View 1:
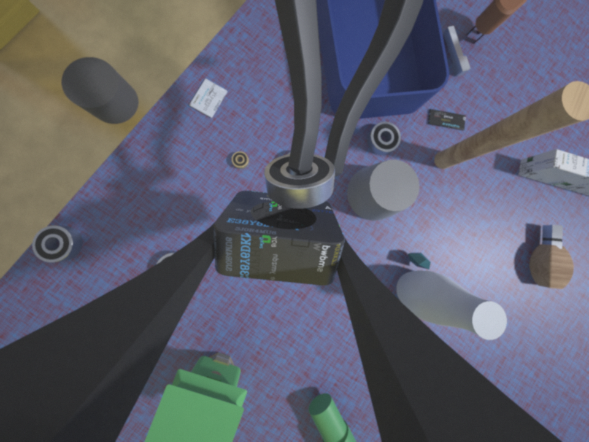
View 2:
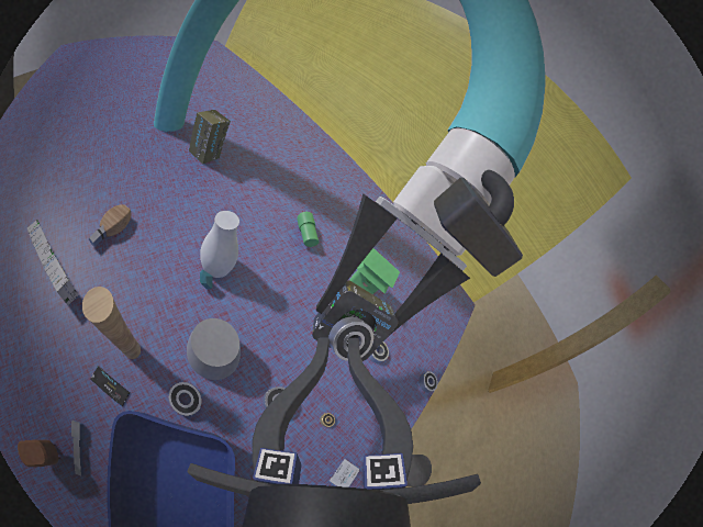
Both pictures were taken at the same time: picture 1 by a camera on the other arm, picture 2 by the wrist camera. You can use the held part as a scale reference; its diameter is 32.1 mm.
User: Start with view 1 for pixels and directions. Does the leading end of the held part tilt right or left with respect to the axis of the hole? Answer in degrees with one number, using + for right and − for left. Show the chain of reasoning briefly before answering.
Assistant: Leading end at [299, 187]
10 mm back along its center line: [299, 169]
If it were straight, that would be at [302, 166]
The difference has a component of 3.4 px left
At about 2.17 px/mm, that's 3.4 / 2.17 = 1.6 mm
Its tail end leans asin(1.6 / 10) = 9° that way, so its leading end points right
Answer: 9

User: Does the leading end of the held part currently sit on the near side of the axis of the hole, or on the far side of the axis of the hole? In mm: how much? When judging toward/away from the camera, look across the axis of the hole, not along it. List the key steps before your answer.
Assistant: View 1: leading end at [299, 187], hole at [284, 213]
View 2: leading end at [348, 336], hole at [356, 327]
Let g be the gap along the axis, d the offset away from view 1's camera, and s the offset to the right in view 1
s ≈ 6.0 mm
In view 1 it looks 13.6 mm out along the axis: 0.92 g + 0.4 d - 0.01 s = 13.6
In view 2 it looks -7.1 mm across the axis (right is positive): -0.73 d - 0.69 s = -7.1
Solving: g = 13.1 mm, d = 4.1 mm
Answer: 4.1 mm to the far side

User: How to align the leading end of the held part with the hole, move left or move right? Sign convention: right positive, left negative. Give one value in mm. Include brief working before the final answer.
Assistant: Leading end at [299, 187], hole at [284, 213]
Gap along the axis ≈ 13.1 mm
Pushed straight in, it lands at [296, 212]
Its miss has a component of 11.9 px right
Scale that way ≈ 1.99 px/mm
Offset = 11.9 / 1.99 = 6.0 mm
Answer: -6.0

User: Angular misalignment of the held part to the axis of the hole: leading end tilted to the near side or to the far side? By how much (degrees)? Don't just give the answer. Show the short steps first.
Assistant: If it were straight, the held part would be seen about 74° from end-on
It's seen about 56° from end-on
Its tail end leans 74 - 56 = 18° to the near side, so its leading end points to the far side
Answer: 18° to the far side
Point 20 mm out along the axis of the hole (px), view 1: [288, 173]
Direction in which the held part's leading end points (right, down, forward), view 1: [0.04, 0.73, 0.68]
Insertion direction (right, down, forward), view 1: [-0.13, 0.90, 0.42]
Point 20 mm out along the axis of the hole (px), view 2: [359, 341]
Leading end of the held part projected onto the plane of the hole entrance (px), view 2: [347, 327]

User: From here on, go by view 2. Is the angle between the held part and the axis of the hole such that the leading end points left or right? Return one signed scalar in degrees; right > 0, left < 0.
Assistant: -19
